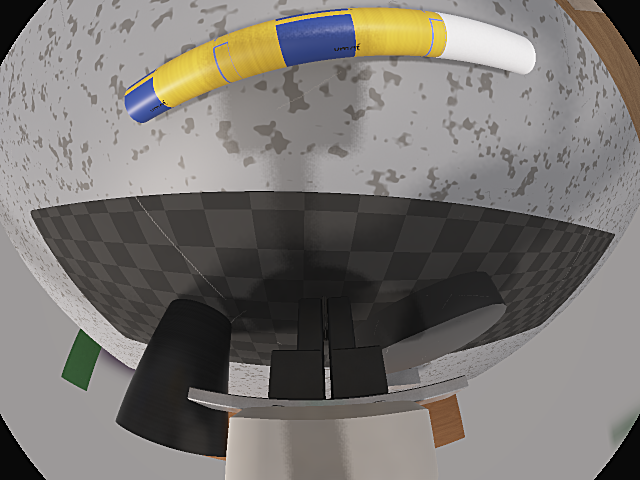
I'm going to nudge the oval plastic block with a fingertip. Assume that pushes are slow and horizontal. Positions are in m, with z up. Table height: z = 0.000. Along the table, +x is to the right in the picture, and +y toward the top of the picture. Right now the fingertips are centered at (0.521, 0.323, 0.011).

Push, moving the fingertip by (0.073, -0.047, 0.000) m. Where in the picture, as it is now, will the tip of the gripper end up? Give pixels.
(419, 330)

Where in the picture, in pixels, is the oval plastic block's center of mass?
(421, 333)

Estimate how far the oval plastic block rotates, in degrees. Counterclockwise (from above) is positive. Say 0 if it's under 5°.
0

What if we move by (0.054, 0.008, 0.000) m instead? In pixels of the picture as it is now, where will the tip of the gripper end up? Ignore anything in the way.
(420, 289)

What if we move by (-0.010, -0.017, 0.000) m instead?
(307, 319)

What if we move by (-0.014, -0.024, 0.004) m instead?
(301, 329)
